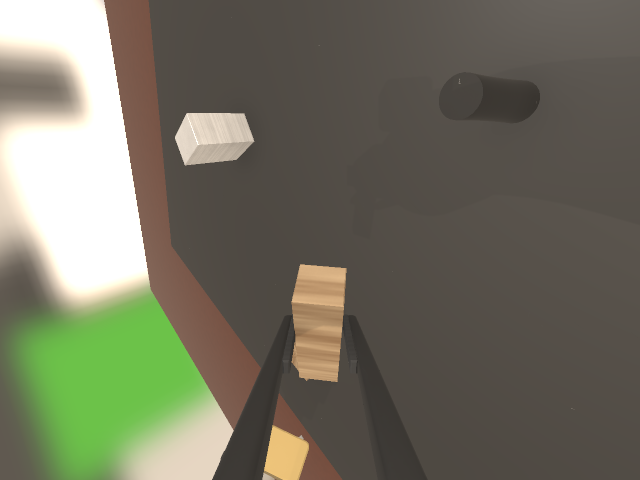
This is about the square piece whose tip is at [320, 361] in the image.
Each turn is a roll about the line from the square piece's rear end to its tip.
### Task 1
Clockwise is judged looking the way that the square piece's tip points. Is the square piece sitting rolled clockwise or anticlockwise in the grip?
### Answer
Clockwise

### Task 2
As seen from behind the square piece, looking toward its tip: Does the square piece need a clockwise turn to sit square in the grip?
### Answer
No

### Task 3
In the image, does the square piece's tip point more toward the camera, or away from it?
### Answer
Away

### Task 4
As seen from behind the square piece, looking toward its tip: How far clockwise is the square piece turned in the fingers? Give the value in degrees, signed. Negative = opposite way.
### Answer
+7

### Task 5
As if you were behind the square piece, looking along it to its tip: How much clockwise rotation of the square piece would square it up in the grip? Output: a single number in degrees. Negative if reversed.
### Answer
-7
